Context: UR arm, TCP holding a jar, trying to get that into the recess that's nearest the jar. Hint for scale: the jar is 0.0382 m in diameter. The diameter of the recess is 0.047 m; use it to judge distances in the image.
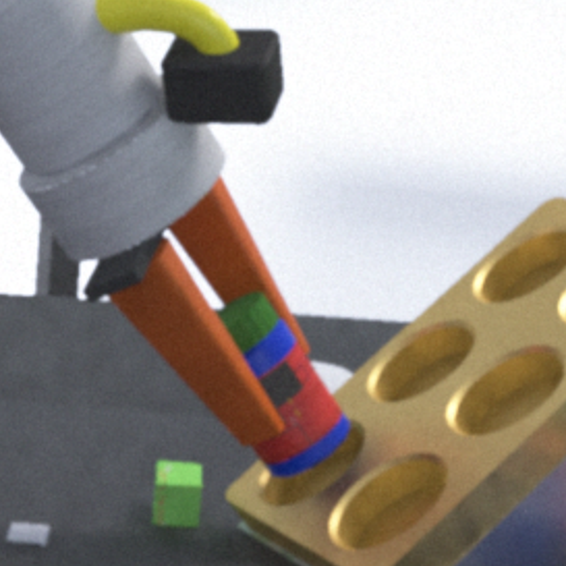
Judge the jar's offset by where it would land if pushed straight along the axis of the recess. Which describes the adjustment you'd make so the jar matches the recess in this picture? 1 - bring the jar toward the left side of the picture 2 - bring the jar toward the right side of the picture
1

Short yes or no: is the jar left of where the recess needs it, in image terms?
No

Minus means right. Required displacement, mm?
2.7 mm

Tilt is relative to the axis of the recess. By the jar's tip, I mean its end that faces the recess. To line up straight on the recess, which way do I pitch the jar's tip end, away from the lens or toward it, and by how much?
Away from the lens, 9°

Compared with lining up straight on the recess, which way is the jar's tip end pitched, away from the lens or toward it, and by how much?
Toward the lens, 9°
